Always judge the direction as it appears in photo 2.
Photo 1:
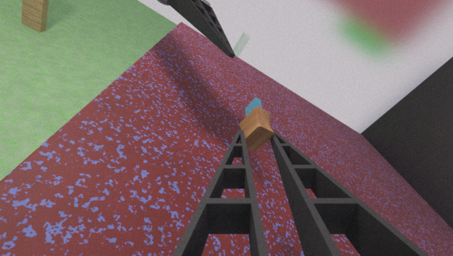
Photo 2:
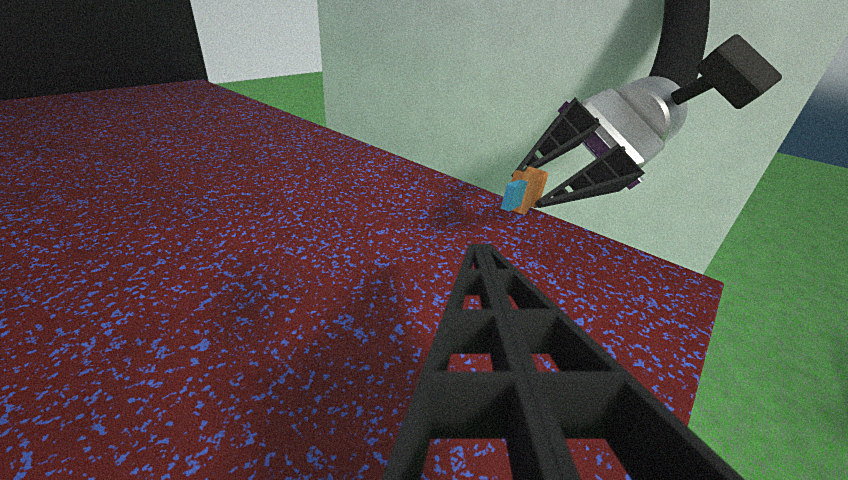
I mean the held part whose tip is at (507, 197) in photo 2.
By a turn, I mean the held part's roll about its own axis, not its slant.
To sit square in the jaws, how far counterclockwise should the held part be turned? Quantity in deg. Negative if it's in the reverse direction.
-32
